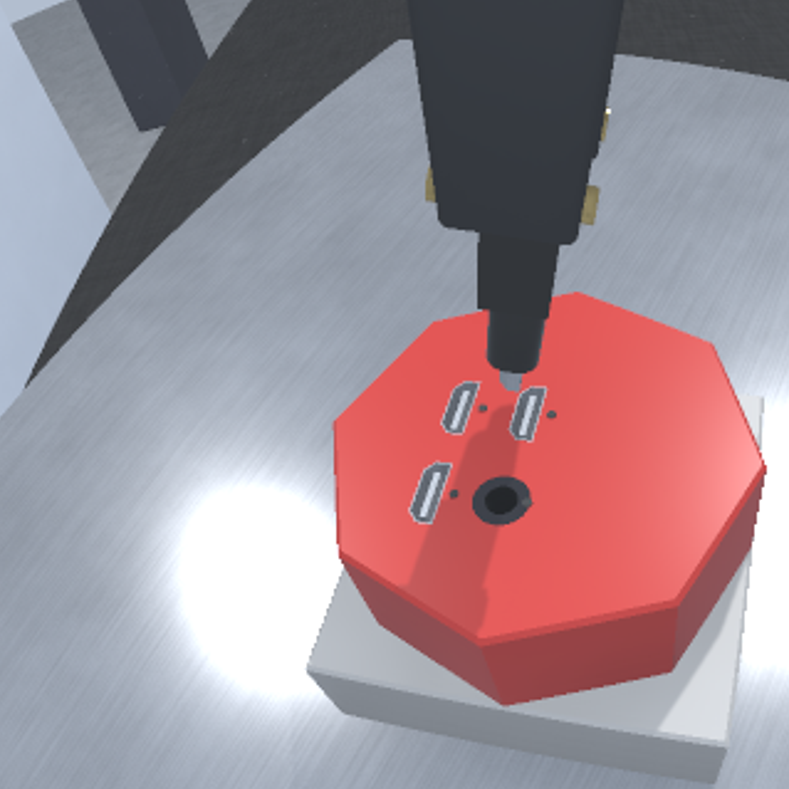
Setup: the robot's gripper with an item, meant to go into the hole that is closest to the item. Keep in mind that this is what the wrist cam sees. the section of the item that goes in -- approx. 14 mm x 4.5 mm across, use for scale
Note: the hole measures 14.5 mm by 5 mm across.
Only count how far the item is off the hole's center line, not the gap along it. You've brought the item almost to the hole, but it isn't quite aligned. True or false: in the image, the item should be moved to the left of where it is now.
False
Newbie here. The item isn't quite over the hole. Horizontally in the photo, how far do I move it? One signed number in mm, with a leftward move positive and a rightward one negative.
-1 mm
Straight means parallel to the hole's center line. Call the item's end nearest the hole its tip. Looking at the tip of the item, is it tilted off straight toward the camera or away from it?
Away
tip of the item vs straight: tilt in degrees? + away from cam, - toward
+12°
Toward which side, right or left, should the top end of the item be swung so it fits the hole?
left
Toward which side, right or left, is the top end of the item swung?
right
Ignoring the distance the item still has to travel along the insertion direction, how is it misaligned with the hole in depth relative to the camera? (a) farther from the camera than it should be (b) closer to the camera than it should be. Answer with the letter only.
a
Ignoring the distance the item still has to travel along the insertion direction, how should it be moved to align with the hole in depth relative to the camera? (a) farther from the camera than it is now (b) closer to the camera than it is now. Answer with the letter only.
b
